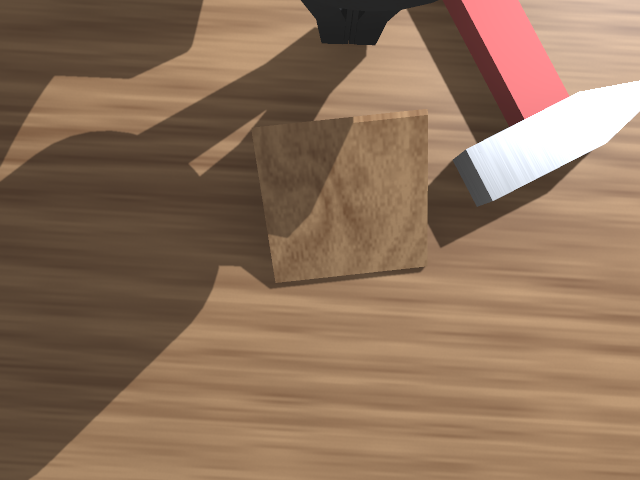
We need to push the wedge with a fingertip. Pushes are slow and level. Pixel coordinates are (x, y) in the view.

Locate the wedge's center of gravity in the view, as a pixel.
(342, 184)
